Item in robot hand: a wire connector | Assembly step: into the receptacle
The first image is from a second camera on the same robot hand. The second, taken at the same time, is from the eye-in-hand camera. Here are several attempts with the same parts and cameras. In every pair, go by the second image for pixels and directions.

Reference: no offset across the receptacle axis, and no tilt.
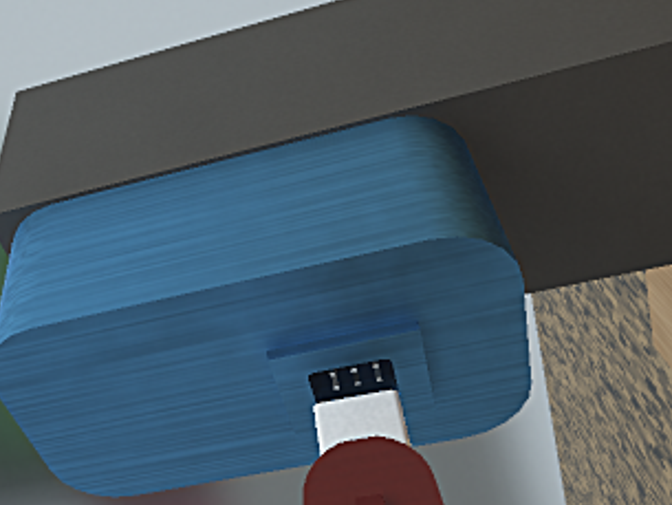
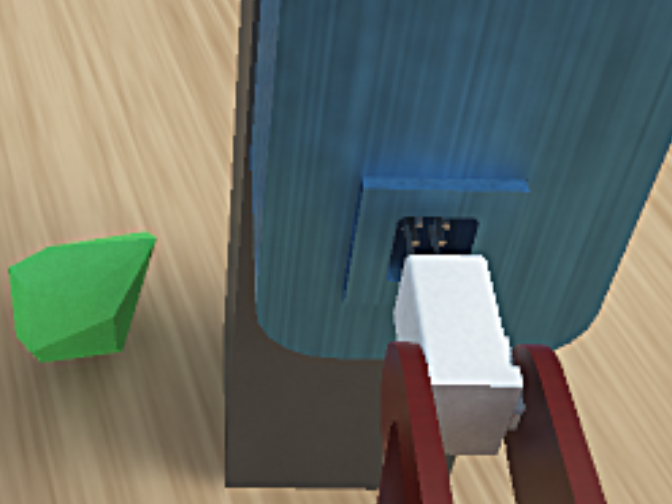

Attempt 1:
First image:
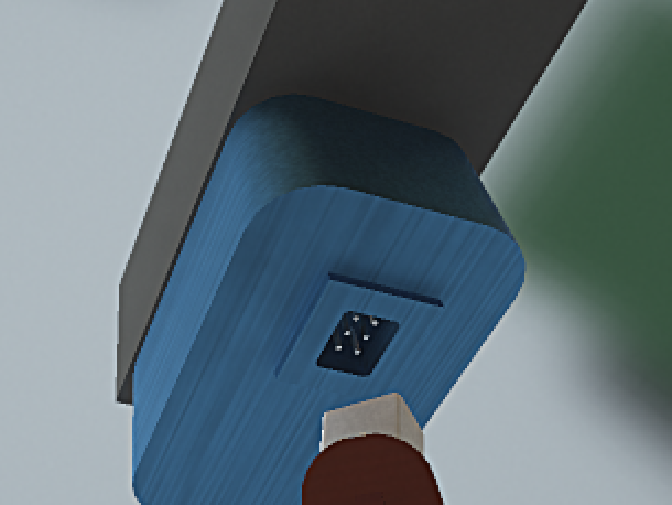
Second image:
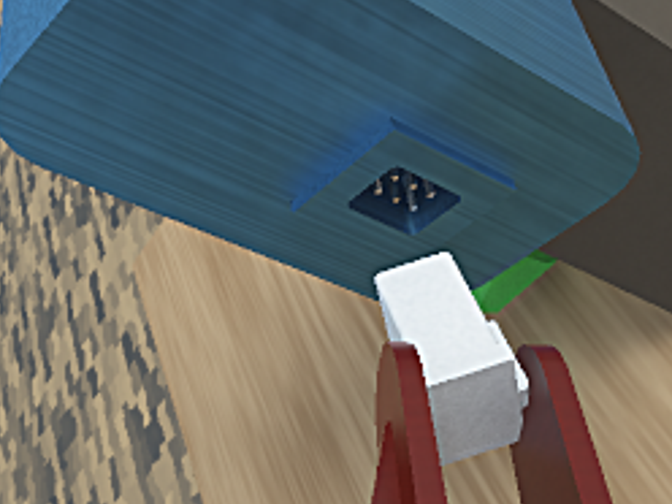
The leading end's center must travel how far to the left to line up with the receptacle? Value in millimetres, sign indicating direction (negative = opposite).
-1

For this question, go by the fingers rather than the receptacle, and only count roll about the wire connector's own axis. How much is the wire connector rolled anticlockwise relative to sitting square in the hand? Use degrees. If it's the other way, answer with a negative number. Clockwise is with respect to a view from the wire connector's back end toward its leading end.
16

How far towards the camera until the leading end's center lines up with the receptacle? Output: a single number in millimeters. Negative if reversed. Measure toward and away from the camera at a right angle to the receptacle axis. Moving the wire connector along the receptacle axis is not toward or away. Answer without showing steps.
-1

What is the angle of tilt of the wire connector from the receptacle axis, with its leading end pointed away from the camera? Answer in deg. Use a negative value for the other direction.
10

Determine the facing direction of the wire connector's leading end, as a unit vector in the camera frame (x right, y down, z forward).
[-0.18, -0.52, 0.83]

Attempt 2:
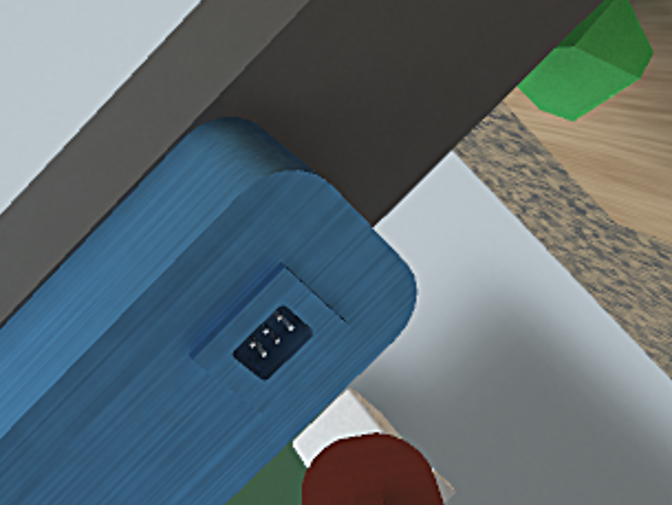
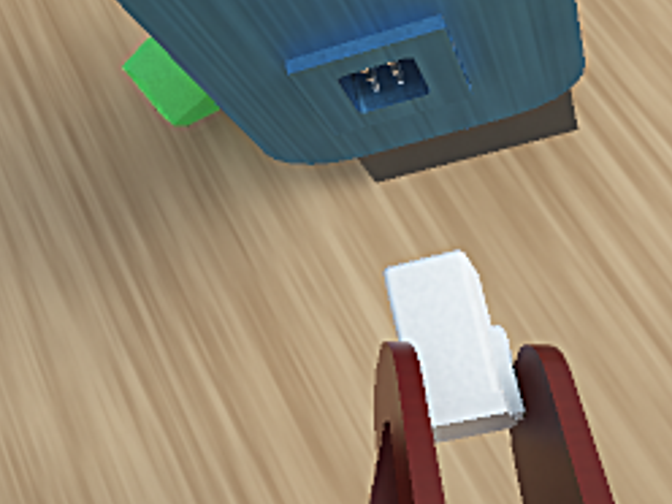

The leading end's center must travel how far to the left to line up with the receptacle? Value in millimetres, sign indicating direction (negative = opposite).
0

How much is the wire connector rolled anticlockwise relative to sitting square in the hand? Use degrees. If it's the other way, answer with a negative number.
22

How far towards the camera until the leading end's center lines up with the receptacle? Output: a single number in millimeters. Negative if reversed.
0

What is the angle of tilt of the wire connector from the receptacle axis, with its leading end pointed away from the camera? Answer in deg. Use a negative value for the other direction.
0

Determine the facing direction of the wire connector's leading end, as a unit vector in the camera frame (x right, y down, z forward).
[-0.14, -0.87, 0.47]
